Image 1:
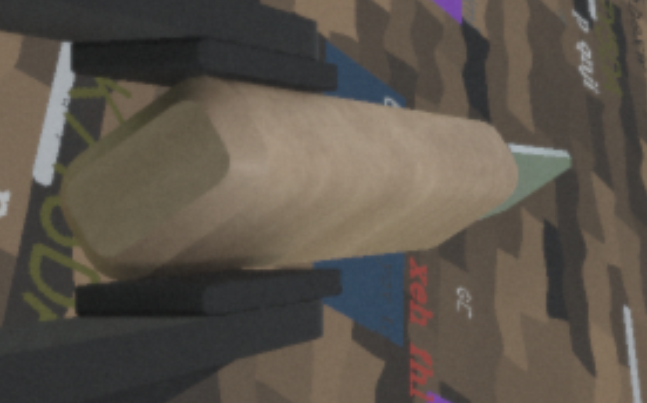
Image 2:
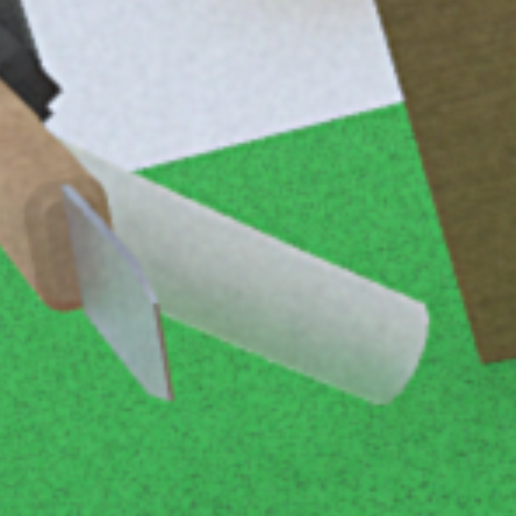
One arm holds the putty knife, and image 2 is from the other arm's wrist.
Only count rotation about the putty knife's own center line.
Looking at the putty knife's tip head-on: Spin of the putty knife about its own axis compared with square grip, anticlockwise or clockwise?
clockwise
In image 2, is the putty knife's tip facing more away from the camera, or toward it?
toward
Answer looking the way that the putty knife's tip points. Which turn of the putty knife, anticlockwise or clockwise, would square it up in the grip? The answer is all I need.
clockwise
